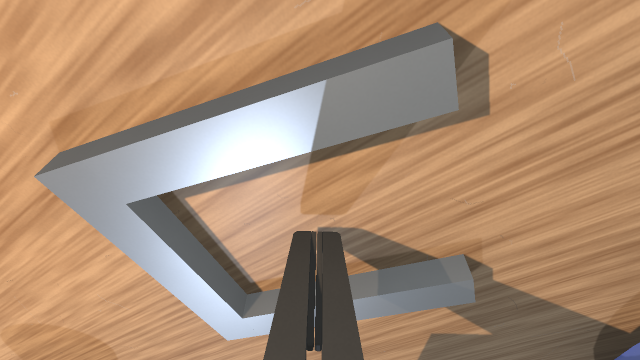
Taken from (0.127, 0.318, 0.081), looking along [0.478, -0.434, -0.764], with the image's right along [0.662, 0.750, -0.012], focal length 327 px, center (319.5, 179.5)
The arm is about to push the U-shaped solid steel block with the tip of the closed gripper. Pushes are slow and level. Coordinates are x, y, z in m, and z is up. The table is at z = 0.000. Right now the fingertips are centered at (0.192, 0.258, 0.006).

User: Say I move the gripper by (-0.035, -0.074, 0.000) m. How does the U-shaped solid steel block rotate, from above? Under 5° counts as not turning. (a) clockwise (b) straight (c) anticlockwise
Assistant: b

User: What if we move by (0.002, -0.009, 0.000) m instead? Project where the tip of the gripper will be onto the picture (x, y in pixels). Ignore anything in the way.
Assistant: (301, 248)

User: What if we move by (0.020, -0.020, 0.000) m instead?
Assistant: (314, 280)
